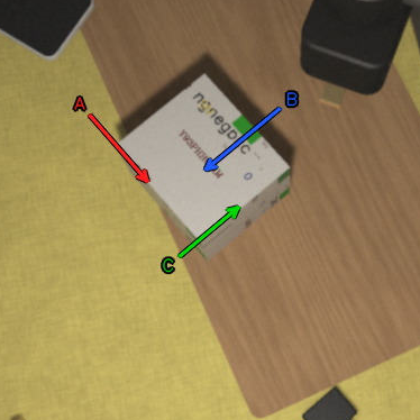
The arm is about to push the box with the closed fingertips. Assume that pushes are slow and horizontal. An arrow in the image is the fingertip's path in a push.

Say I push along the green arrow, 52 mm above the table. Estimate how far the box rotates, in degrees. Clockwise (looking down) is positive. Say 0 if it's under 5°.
-34
